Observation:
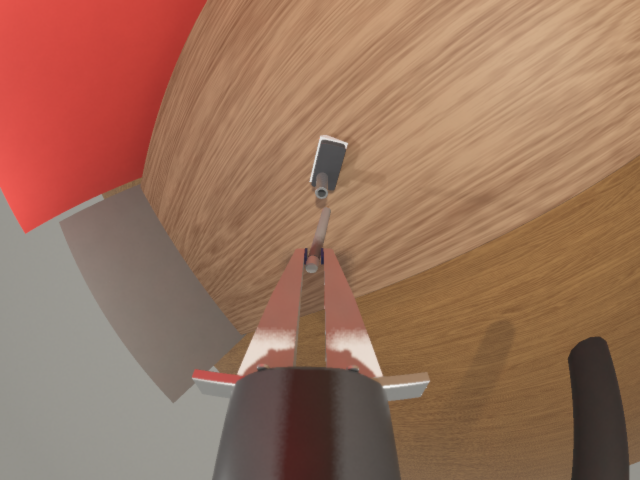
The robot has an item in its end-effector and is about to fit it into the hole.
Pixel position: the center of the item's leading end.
(327, 206)
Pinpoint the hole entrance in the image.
(321, 193)
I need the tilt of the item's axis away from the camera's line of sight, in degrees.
24
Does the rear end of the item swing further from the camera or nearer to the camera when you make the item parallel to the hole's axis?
Further
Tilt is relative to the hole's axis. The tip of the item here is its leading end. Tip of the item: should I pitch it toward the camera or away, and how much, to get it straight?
Toward, 6°
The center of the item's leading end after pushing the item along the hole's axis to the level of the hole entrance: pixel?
(327, 194)
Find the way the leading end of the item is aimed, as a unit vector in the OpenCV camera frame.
[0.13, -0.51, 0.85]
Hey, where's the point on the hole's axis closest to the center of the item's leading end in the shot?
(321, 205)
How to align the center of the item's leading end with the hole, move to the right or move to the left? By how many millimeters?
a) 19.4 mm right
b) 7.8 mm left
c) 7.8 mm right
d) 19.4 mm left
b
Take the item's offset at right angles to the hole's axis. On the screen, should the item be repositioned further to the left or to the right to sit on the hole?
It should be repositioned further to the left.
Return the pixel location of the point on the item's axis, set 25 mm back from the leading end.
(325, 215)
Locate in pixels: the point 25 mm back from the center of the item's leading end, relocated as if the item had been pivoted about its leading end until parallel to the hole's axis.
(327, 218)
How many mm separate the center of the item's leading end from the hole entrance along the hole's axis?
Can't tell exactly from this far: roughly 1 to 35 mm. A closer look would help.
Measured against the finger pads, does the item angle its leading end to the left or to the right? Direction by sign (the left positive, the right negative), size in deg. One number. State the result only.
-8
